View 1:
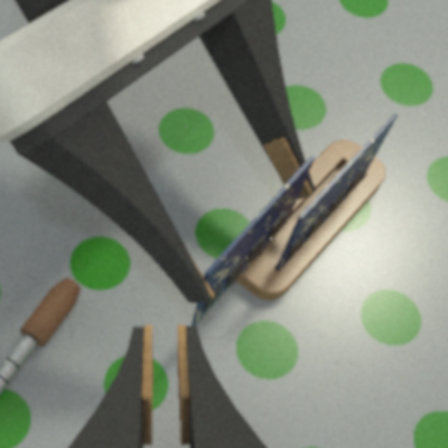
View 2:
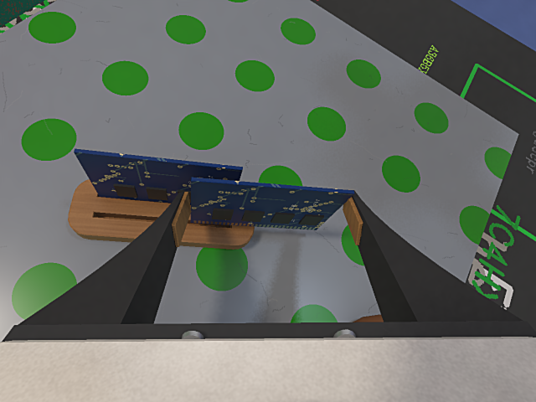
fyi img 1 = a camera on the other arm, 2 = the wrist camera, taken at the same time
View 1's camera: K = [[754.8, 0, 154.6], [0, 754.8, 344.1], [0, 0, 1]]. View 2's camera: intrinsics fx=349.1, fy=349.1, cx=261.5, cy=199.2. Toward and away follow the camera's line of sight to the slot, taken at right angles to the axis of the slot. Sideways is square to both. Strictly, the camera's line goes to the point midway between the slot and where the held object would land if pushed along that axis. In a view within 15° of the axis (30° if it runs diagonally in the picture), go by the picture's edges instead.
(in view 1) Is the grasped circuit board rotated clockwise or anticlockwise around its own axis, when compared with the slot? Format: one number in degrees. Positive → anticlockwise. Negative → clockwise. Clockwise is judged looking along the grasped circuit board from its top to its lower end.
1
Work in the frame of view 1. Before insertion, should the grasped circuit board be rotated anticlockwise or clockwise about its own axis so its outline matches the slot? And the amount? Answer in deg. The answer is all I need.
1° clockwise
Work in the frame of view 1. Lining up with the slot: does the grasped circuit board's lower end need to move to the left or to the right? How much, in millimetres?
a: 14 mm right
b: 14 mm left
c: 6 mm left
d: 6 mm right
a
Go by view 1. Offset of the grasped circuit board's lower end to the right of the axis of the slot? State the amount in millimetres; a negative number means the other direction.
-14
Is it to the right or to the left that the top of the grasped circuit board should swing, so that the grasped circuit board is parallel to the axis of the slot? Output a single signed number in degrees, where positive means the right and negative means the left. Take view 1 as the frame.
0
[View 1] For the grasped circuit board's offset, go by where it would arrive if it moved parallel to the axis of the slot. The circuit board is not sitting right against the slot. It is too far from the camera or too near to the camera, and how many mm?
Too near to the camera, by 42 mm.
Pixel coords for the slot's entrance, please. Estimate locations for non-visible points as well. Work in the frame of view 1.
[302, 205]
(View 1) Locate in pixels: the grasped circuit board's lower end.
[240, 272]
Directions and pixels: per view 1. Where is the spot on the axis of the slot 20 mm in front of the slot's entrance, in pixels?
[314, 179]
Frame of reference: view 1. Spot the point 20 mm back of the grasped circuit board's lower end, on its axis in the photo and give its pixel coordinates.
[249, 249]
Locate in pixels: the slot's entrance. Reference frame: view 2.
[164, 220]
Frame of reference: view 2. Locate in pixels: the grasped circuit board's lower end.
[255, 225]
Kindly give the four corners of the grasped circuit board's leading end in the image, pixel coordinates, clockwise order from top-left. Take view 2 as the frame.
[193, 220], [313, 227], [314, 230], [192, 223]
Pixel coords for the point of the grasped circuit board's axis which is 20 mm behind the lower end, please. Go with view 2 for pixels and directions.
[262, 211]
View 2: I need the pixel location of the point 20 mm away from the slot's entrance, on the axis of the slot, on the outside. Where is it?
[161, 204]
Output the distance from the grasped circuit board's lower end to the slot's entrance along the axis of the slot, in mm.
1
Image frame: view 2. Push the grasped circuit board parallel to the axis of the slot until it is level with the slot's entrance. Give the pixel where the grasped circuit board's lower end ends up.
[254, 226]
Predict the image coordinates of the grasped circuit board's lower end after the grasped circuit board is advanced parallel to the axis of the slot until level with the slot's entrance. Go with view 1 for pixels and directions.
[240, 274]
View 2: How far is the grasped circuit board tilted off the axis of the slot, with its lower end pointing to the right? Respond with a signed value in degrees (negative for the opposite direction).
0
